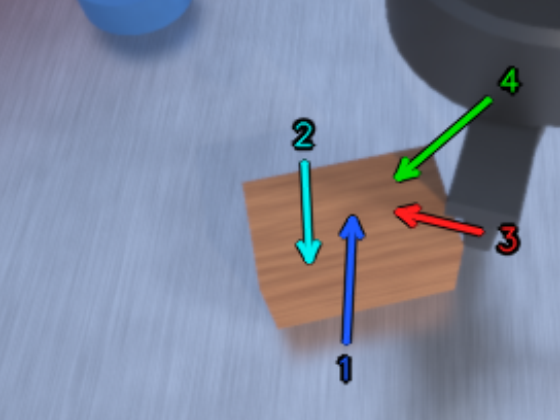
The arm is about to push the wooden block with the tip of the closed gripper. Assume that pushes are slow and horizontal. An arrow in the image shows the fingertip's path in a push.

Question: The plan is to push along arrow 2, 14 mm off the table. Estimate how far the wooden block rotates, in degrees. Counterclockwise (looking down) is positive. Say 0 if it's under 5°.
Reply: 43
